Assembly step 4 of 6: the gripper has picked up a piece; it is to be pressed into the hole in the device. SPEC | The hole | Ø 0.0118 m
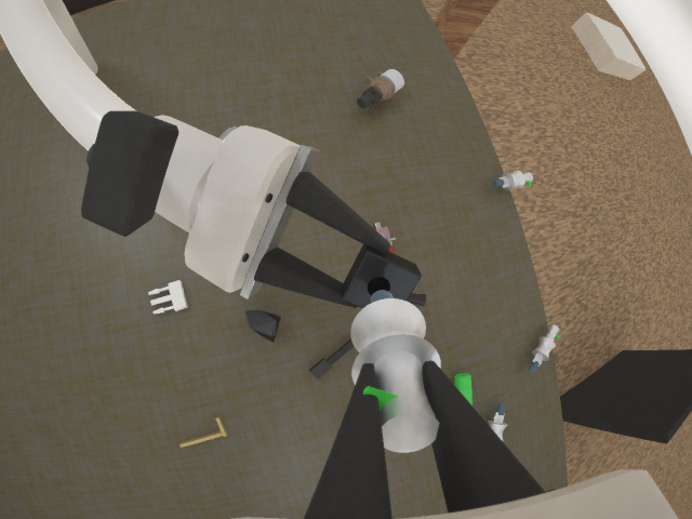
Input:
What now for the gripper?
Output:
It's lined up and straight, so push it straight in.
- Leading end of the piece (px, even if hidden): (381, 300)
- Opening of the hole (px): (378, 287)
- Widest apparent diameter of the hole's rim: 23 px
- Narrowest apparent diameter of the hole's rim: 21 px
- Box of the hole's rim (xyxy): [367, 276, 390, 297]
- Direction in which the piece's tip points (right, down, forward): [-0.01, -0.35, 0.94]
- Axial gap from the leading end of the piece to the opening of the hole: 14.1 mm
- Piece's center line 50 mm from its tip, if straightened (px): (395, 365)
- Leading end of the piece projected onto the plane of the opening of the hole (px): (378, 287)
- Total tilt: 0 deg
